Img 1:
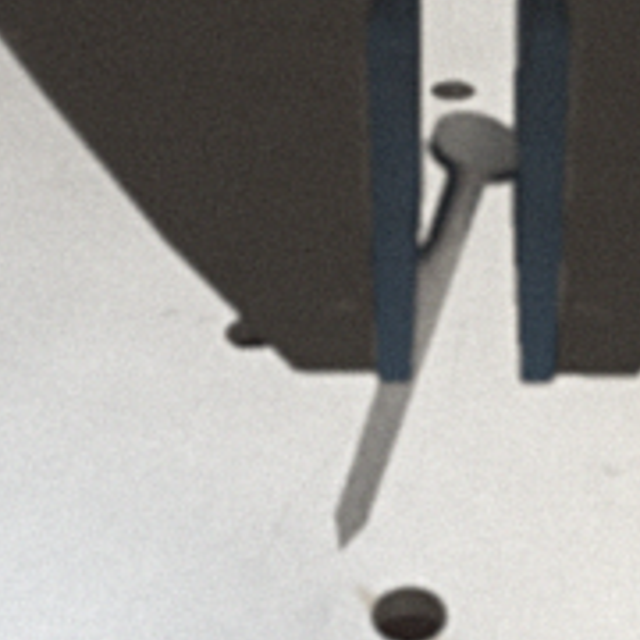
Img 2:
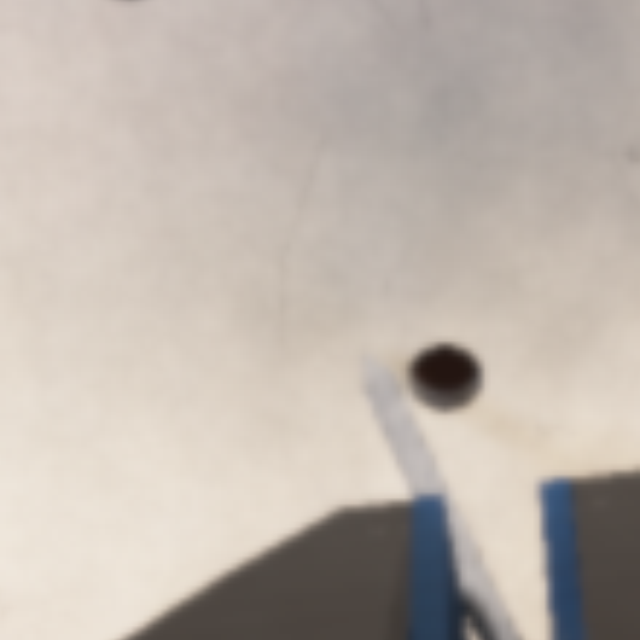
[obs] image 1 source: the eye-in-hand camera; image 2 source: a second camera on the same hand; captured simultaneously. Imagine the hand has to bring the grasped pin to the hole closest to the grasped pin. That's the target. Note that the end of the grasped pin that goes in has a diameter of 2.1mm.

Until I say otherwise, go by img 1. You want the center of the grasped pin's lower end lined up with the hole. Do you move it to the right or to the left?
Right
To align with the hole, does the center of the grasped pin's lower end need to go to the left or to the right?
Right
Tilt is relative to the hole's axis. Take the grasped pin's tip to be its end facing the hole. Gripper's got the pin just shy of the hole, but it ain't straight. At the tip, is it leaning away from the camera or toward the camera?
Away
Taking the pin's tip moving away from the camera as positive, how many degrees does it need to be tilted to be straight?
-8°
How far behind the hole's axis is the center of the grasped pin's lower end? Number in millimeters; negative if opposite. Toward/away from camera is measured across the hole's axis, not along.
3.5
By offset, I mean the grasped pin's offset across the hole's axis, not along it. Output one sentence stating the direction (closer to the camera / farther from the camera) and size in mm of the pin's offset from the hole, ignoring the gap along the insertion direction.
The pin is 3.5 mm farther from the camera.
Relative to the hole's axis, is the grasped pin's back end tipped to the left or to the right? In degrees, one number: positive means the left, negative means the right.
-14
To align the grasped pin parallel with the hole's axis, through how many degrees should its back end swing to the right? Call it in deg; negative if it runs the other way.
-14
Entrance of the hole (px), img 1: [409, 615]
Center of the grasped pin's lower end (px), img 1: [340, 549]
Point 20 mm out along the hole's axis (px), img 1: [403, 341]
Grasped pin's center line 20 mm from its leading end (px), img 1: [421, 311]
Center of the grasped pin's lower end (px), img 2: [366, 356]
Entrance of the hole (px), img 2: [445, 378]
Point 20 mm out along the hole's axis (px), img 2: [447, 562]
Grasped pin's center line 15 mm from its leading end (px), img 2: [435, 503]
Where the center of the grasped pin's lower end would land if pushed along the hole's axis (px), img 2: [367, 340]
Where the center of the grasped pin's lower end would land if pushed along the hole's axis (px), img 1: [341, 573]
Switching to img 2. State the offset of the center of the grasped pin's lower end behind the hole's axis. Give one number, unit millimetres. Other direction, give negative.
-2.4
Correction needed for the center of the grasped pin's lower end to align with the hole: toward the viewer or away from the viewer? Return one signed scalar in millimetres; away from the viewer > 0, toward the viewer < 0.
2.4
